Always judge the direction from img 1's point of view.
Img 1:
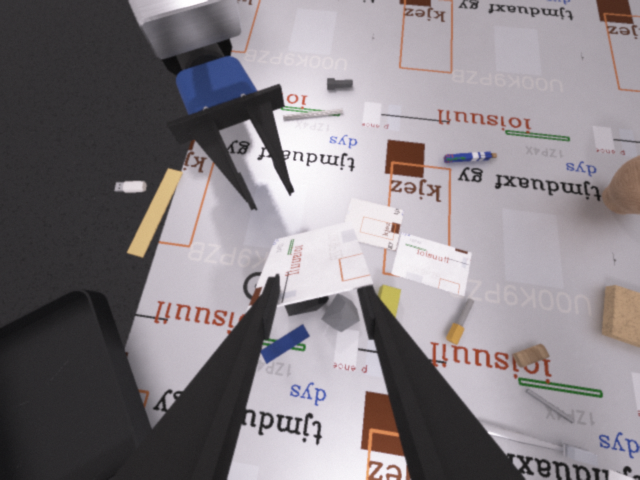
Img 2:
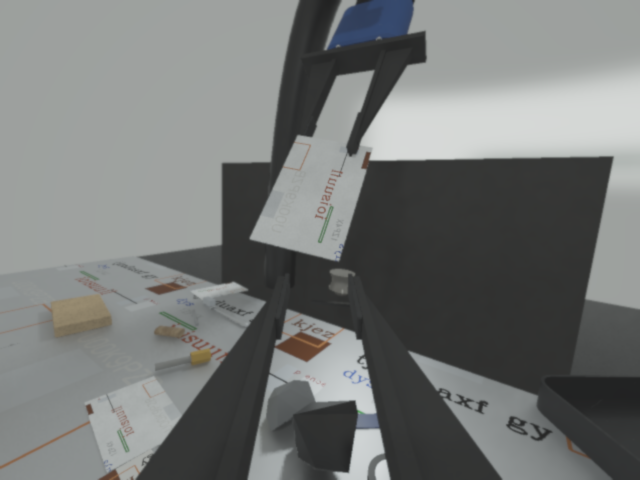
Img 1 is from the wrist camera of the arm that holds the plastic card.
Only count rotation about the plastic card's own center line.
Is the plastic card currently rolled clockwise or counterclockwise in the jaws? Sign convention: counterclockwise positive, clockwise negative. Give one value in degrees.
15
